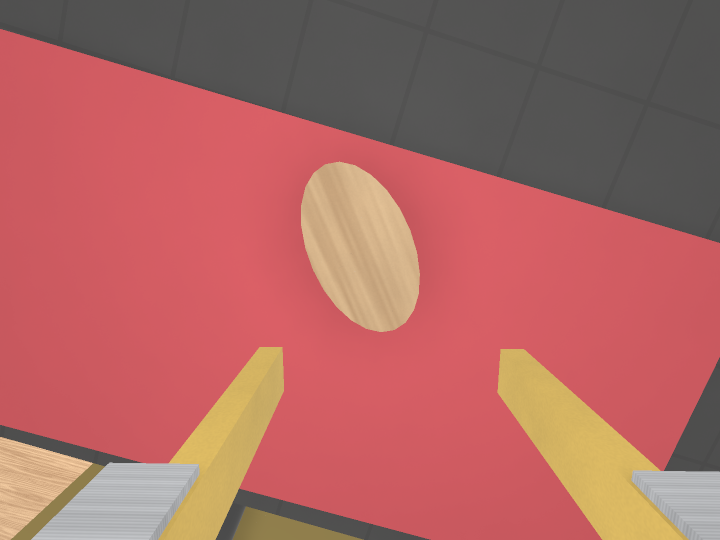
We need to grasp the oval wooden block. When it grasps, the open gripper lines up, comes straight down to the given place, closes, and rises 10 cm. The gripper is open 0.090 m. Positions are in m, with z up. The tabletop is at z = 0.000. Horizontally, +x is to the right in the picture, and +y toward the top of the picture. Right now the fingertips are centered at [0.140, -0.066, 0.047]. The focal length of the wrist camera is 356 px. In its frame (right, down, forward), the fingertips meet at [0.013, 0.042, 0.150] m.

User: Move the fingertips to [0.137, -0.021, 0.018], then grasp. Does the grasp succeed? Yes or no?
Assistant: Yes

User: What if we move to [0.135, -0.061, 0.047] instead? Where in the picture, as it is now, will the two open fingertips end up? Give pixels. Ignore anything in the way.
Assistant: [272, 356] and [487, 358]

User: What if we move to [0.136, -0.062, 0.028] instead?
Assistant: [283, 342] and [475, 343]

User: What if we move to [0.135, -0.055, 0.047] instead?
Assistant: [272, 342] and [488, 344]
